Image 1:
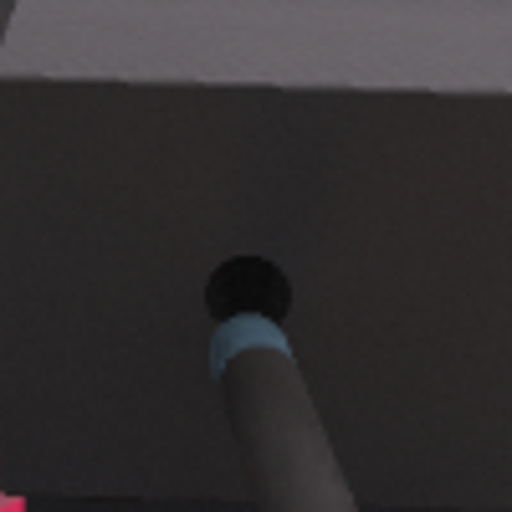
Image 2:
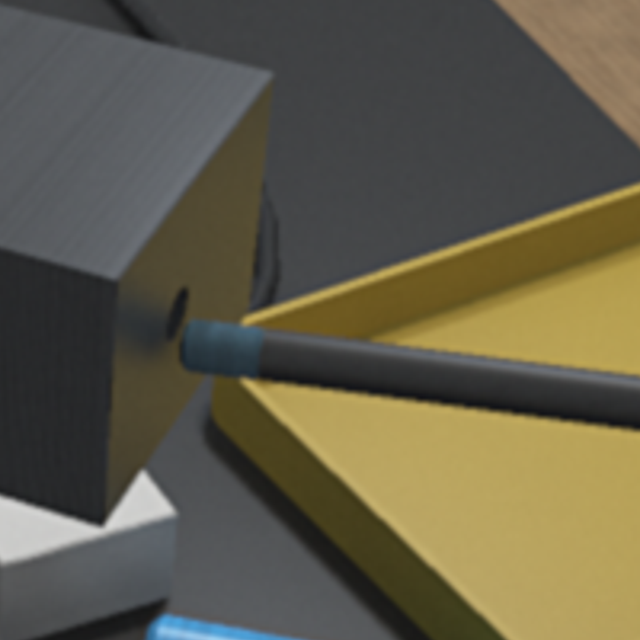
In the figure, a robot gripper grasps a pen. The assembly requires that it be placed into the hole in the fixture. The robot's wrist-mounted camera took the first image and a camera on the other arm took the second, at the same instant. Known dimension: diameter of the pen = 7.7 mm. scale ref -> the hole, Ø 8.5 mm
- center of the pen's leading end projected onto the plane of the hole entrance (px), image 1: (247, 345)
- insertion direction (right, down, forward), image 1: [0.01, -0.46, 0.89]
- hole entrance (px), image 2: (177, 314)
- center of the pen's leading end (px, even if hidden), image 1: (247, 350)
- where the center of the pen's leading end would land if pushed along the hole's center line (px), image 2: (175, 342)
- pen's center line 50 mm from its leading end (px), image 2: (524, 388)
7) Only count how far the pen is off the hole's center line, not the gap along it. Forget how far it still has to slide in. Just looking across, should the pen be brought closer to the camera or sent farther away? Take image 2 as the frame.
closer
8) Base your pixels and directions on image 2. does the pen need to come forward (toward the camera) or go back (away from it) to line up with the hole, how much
forward, 3.1 mm
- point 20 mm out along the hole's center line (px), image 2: (306, 350)
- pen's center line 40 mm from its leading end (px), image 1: (293, 476)
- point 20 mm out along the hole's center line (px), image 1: (245, 371)
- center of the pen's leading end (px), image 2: (184, 344)
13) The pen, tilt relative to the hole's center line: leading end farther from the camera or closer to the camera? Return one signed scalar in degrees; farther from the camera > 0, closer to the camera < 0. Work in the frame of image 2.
-1
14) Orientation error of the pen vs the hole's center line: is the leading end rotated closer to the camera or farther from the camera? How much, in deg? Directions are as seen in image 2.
closer, 1 deg
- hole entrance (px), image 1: (248, 296)
